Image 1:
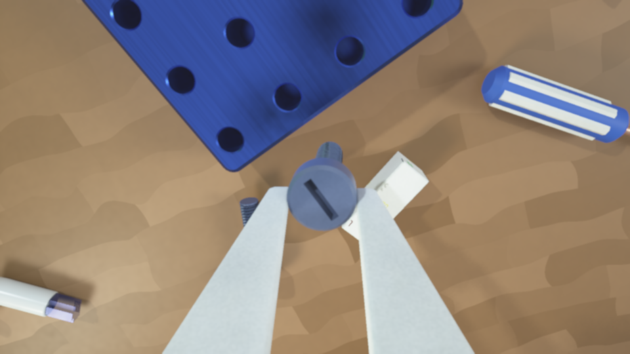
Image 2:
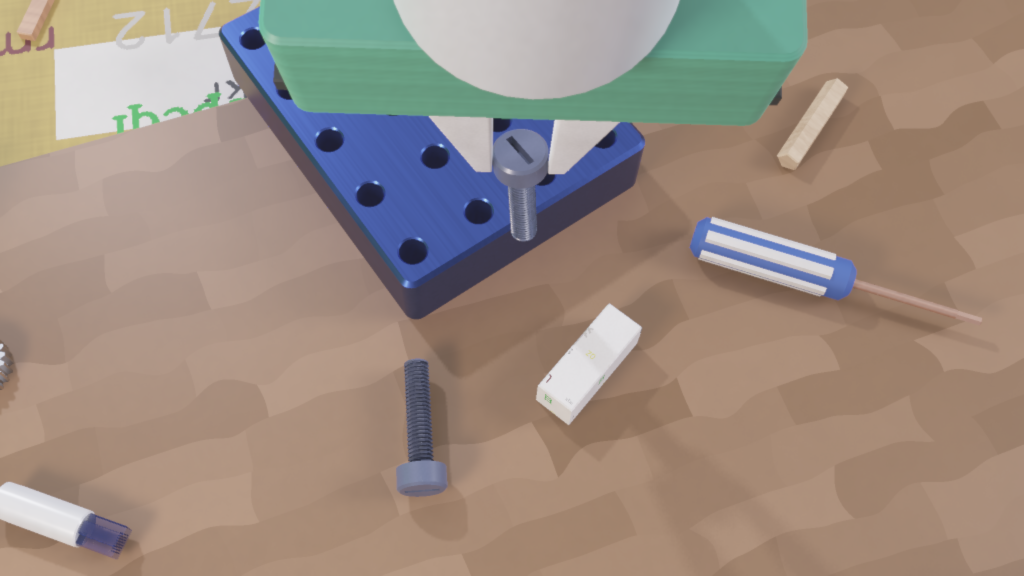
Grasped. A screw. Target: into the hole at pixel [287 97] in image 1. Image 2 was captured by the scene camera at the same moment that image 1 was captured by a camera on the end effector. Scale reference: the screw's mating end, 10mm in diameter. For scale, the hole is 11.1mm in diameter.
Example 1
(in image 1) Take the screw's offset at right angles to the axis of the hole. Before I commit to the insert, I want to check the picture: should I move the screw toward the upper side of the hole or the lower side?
Move it toward the upper side in the picture.
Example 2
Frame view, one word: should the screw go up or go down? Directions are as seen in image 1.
up
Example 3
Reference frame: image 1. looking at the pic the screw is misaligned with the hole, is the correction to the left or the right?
to the left
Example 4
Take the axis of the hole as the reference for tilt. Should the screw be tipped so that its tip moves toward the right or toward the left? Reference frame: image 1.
Its tip should move toward the left.
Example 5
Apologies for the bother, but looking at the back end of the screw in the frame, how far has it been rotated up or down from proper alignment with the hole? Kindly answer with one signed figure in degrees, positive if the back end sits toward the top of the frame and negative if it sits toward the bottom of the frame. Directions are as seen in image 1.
+3°
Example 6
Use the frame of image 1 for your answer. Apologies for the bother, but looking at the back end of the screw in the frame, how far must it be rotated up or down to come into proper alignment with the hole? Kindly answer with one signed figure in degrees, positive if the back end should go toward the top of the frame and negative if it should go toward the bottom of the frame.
-3°
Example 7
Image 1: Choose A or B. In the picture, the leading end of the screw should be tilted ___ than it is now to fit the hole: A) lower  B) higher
B
